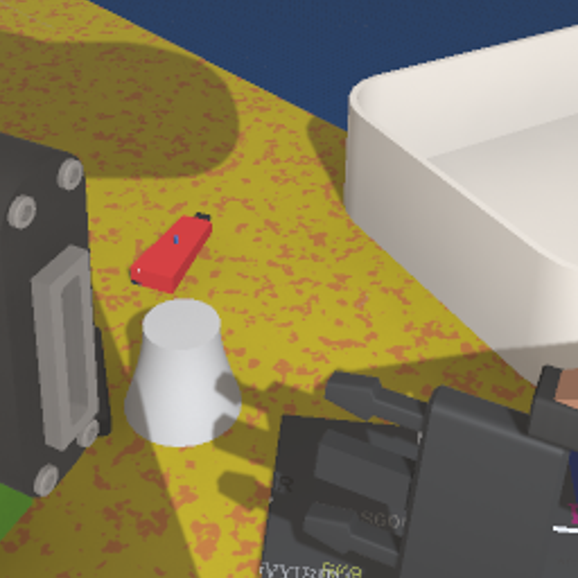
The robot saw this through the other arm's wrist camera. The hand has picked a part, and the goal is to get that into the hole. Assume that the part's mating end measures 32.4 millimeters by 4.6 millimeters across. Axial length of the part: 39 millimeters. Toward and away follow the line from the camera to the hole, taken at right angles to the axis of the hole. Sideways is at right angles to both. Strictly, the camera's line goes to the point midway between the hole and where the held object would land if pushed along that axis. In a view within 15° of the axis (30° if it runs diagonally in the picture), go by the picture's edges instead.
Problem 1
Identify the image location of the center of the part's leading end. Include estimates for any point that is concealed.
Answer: (318, 451)
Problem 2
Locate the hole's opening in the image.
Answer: (75, 352)
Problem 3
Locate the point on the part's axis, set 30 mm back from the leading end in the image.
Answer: (493, 516)
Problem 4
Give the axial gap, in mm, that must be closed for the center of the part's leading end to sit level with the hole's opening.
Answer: 54 mm
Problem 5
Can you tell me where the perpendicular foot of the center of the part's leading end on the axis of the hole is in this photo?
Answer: (327, 449)
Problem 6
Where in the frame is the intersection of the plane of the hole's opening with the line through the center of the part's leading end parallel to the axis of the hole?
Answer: (62, 351)
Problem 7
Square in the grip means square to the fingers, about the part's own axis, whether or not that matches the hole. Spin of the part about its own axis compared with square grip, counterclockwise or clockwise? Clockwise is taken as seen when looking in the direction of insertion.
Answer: counterclockwise
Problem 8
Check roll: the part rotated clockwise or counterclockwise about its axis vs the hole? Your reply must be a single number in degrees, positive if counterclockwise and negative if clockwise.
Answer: -11
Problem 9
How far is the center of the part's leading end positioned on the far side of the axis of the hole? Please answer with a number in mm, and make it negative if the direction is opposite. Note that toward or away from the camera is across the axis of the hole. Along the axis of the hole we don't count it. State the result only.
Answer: -5
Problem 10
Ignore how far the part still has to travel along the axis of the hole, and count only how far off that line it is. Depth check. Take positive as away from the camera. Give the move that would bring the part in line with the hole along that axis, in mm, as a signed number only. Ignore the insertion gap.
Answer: +5
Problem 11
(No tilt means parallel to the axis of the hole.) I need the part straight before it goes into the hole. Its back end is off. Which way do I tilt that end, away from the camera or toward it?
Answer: Toward the camera.
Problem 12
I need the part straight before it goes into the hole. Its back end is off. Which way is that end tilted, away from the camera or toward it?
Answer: Away from the camera.
